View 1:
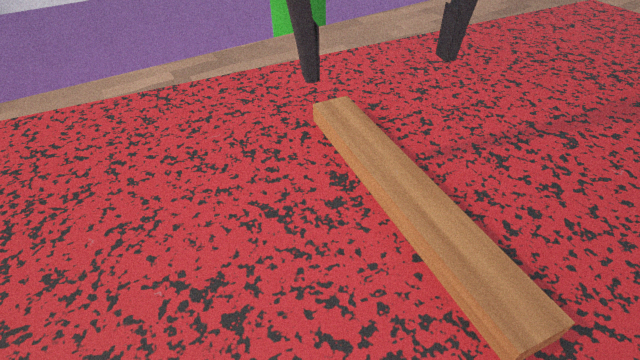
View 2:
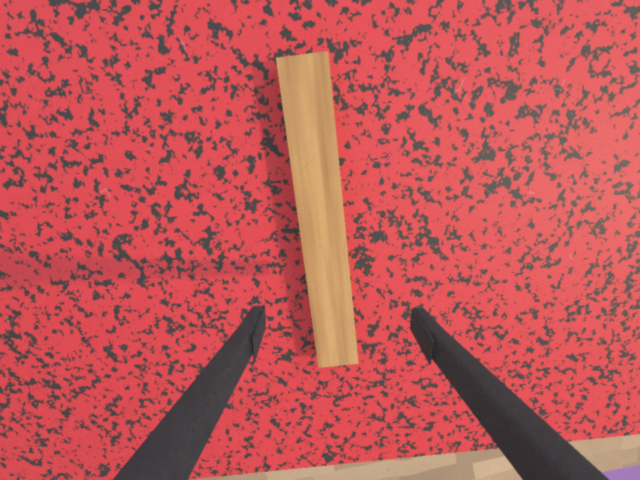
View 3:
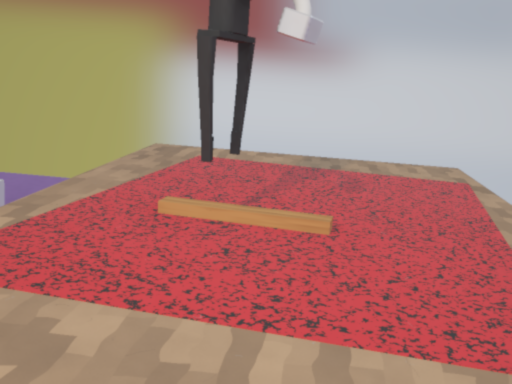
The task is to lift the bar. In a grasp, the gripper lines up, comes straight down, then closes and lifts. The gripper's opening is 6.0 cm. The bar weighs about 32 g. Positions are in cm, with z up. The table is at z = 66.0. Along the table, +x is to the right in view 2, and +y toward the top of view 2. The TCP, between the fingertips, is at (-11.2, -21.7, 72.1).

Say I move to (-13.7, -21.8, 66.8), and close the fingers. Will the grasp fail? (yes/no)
yes

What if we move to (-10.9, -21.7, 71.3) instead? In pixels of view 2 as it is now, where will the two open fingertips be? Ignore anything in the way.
(274, 307) and (410, 308)

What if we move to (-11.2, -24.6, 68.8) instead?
(278, 333) and (388, 335)
